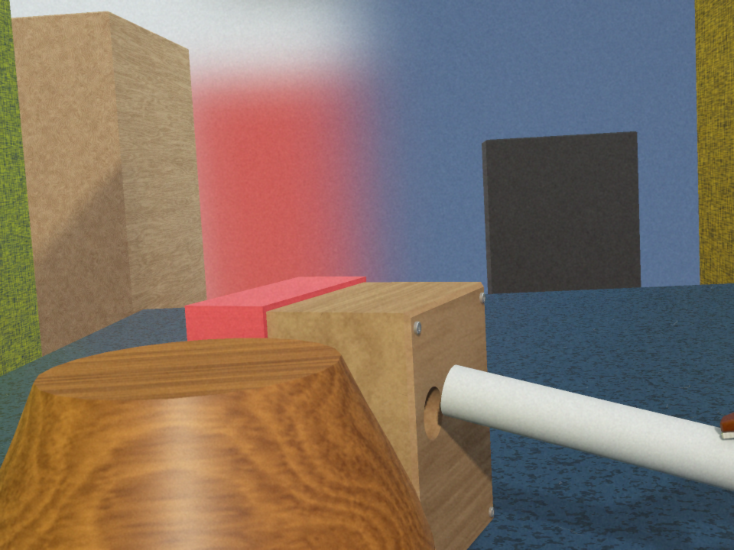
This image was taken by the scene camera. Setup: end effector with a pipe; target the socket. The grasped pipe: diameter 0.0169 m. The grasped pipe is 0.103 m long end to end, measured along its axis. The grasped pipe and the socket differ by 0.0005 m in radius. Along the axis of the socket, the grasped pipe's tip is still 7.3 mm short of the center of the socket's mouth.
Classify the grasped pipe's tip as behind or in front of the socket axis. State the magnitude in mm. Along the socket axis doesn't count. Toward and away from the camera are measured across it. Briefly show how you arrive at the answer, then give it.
Tip at (450, 390), socket at (433, 413)
Gap along the axis ≈ 7.3 mm
Pushed straight in, it lands at (429, 389)
Its miss has a component of 4.8 px toward the viewer
Scale that way ≈ 1.07 px/mm
Offset = 4.8 / 1.07 = 4.5 mm
=> 4.5 mm in front
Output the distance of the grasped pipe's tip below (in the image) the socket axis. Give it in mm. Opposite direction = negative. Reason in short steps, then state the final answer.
Tip at (450, 390), socket at (433, 413)
Gap along the axis ≈ 7.3 mm
Pushed straight in, it lands at (429, 389)
Its miss has a component of 23.9 px toward the top of the picture
Scale that way ≈ 3.06 px/mm
Offset = 23.9 / 3.06 = 7.8 mm
=> -7.8
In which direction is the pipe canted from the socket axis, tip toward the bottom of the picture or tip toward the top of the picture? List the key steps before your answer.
Tip at (450, 390)
50 mm back along its center line: (604, 428)
If it were straight, that would be at (606, 397)
The difference has a component of 31.4 px toward the bottom of the picture
At about 3.32 px/mm, that's 31.4 / 3.32 = 9.5 mm
Its tail end leans asin(9.5 / 50) = 11° that way, so its tip points toward the top of the picture
=> up
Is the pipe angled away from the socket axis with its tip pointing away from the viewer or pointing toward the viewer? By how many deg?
2° toward
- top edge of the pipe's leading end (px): (456, 364)
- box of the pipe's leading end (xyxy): [440, 364, 460, 415]
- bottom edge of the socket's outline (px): (432, 440)
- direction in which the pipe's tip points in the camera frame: [-0.90, -0.19, 0.40]
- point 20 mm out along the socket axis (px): (491, 416)
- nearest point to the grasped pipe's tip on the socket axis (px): (454, 414)
